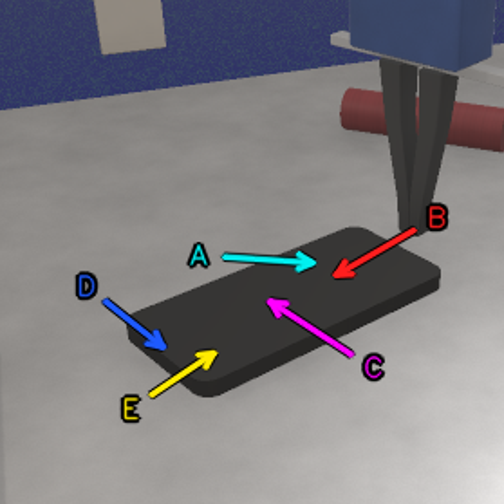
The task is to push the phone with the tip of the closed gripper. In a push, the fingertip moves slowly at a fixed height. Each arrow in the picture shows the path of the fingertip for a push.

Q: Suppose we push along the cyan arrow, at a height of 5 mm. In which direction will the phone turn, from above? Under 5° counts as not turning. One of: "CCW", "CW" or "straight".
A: CW

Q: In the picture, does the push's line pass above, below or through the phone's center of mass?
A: Above it

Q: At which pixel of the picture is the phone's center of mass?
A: [289, 301]

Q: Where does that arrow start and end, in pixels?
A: From [224, 256] to [312, 262]
